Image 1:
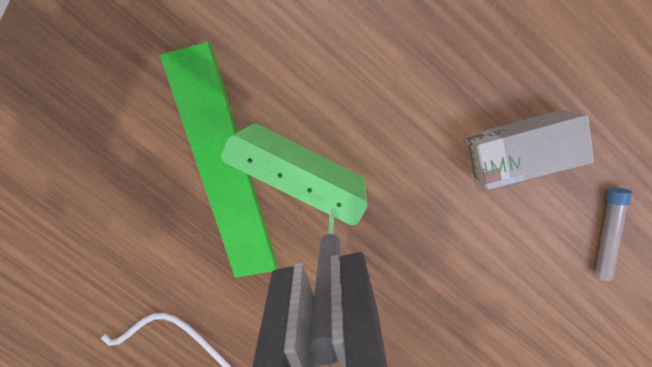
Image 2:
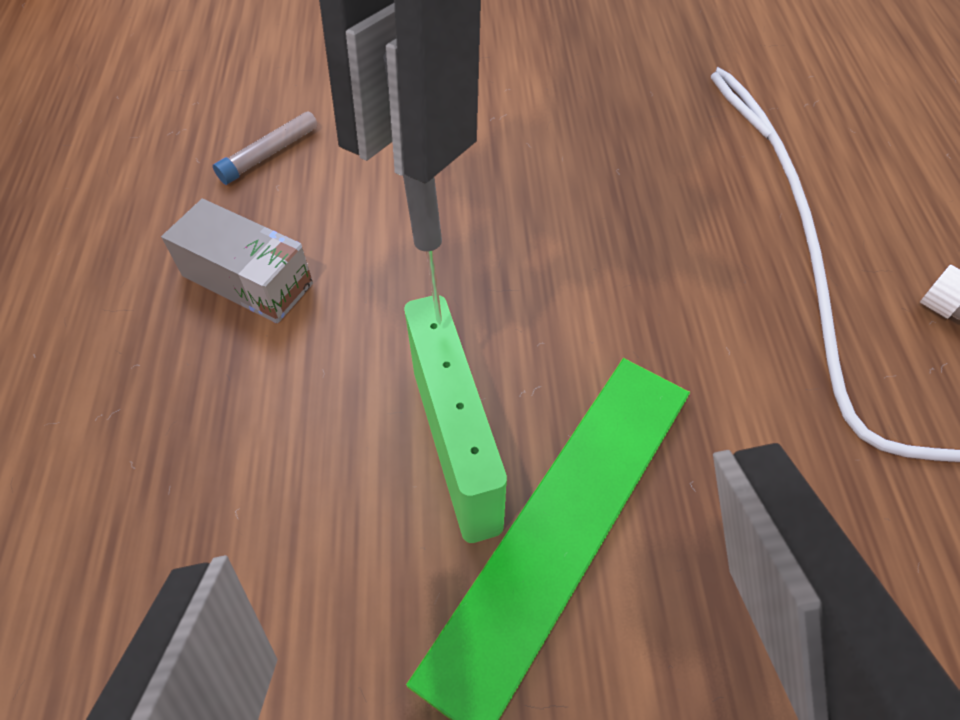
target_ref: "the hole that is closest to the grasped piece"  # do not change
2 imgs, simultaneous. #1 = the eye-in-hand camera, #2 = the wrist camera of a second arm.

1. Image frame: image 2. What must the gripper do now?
Move the grasped piece 2.0 mm to the left and 2.5 mm away from the viewer. Then slide it straight in.
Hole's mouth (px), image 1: (338, 204)
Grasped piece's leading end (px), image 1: (332, 207)
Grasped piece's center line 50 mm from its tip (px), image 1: (329, 255)
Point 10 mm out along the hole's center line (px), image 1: (337, 212)
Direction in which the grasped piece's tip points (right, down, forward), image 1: [0.03, -0.29, 0.96]
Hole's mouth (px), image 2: (433, 326)
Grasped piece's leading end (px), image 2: (439, 325)
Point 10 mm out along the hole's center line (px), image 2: (432, 308)
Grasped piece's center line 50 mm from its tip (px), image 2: (424, 215)
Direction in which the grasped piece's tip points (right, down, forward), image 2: [0.04, 0.57, 0.82]
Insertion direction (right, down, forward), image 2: [0.00, 0.55, 0.84]
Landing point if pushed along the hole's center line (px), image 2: (440, 331)
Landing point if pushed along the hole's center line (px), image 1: (332, 205)
